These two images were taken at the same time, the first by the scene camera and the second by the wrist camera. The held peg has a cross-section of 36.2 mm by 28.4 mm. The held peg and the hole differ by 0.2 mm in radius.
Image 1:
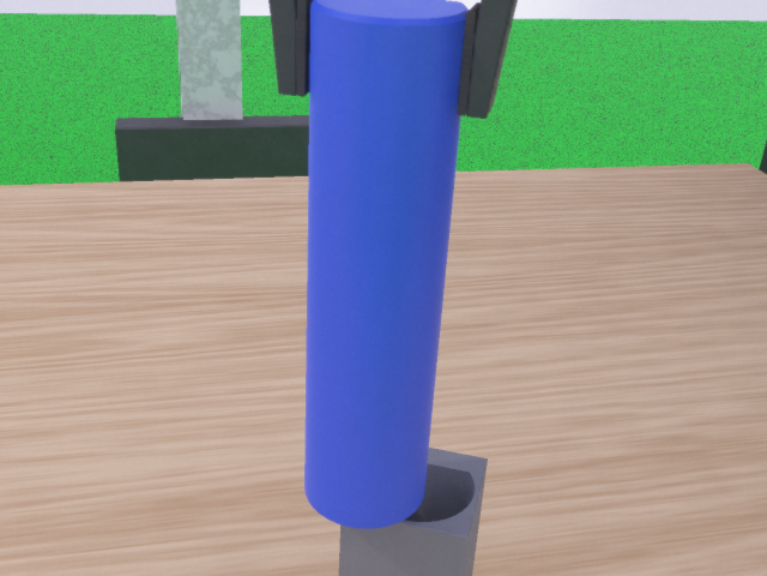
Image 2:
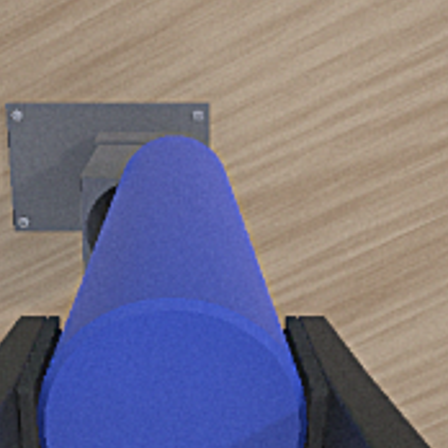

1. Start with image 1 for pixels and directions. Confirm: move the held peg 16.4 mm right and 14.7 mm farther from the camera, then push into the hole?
Yes. It's already straight, so go ahead.
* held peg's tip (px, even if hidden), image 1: [364, 489]
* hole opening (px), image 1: [417, 482]
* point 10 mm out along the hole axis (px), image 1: [420, 457]
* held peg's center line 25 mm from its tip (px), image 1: [368, 422]
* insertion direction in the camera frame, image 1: [-0.05, 0.88, 0.47]
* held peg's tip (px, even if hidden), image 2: [174, 188]
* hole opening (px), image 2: [137, 231]
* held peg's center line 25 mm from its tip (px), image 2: [174, 207]
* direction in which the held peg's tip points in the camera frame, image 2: [0.01, -0.25, 0.97]
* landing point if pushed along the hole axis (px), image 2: [174, 183]
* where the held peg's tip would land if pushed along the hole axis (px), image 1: [363, 509]
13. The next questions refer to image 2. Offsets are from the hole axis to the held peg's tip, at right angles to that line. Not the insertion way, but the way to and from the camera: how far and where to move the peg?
18.8 mm farther from the camera
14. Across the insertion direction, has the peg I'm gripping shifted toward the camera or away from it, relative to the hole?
It has shifted toward the camera.
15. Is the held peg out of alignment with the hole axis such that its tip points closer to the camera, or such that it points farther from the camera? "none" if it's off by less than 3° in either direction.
none
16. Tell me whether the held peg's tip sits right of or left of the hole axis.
right
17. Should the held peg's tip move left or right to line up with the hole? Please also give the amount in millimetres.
11.6 mm left
